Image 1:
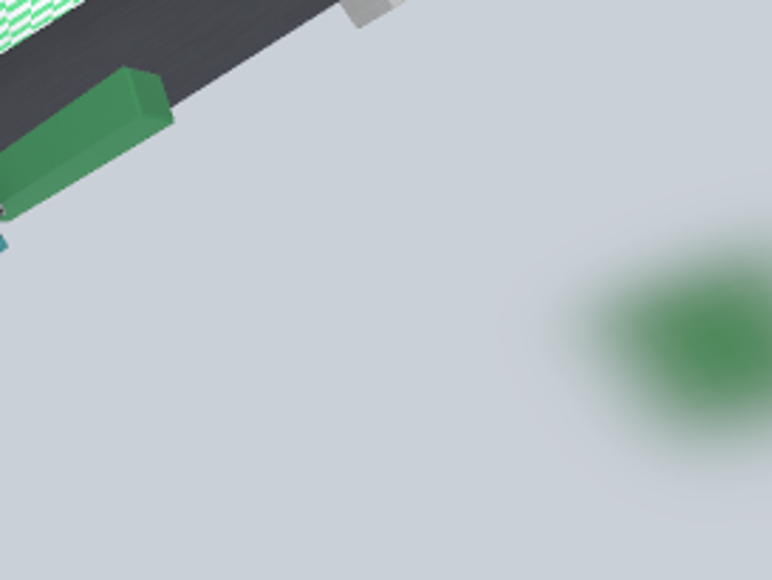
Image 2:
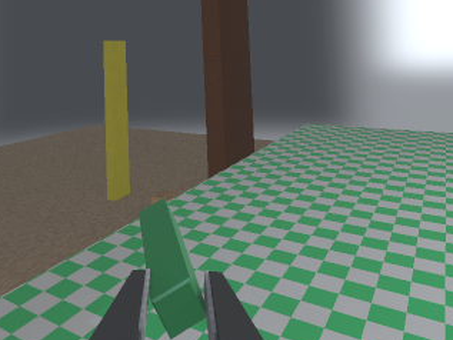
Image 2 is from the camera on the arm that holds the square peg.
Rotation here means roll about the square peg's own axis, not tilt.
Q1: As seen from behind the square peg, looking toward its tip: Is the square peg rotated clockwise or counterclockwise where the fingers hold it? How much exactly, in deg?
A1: counterclockwise, 28.1 deg
